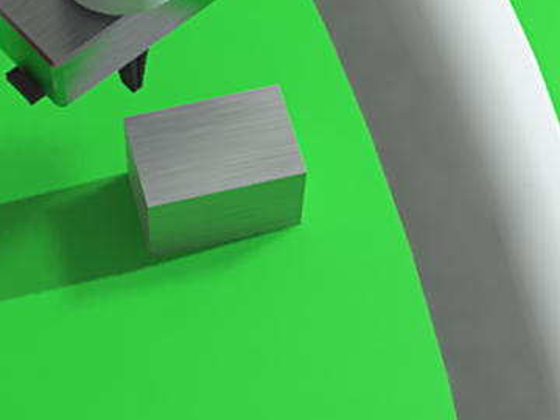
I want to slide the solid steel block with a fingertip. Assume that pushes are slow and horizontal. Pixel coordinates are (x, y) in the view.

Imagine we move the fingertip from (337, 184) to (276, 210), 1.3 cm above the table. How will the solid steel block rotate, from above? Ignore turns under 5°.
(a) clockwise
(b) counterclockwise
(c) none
a

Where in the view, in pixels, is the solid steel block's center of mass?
(213, 172)

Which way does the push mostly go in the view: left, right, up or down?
left
